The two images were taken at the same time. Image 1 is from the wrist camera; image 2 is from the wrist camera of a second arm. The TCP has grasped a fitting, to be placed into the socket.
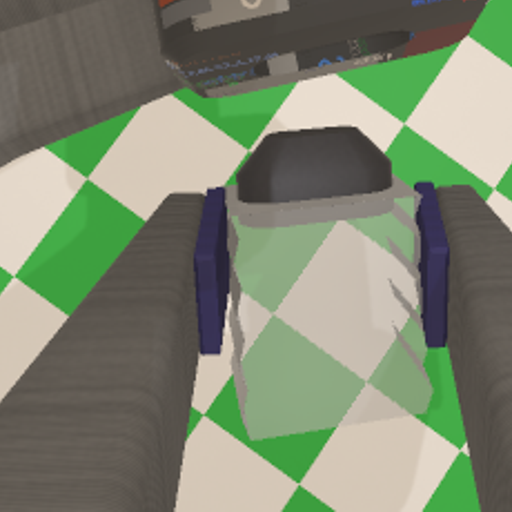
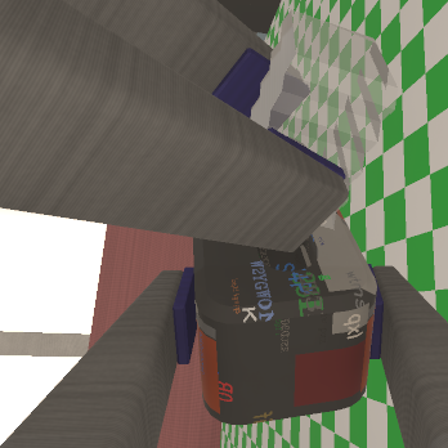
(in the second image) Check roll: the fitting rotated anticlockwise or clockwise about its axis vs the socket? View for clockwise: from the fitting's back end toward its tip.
clockwise

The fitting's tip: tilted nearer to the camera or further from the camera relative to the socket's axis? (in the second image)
further

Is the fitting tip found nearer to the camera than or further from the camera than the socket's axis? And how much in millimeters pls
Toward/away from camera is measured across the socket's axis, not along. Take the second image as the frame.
5.8 mm nearer

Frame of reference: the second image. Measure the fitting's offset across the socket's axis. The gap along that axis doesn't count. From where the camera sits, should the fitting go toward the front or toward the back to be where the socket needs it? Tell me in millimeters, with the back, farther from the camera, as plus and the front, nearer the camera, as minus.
+5.8 mm

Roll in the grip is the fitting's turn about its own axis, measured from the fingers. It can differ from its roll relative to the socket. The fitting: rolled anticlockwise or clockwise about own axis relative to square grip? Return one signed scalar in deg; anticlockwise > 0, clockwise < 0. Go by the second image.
-9.9
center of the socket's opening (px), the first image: (333, 53)
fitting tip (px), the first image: (312, 131)
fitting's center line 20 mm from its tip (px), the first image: (321, 285)
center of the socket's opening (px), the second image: (283, 236)
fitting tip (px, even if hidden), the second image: (270, 208)
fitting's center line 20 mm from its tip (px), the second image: (307, 121)
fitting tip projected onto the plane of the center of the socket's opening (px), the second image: (270, 253)
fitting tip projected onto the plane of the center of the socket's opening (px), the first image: (295, 56)
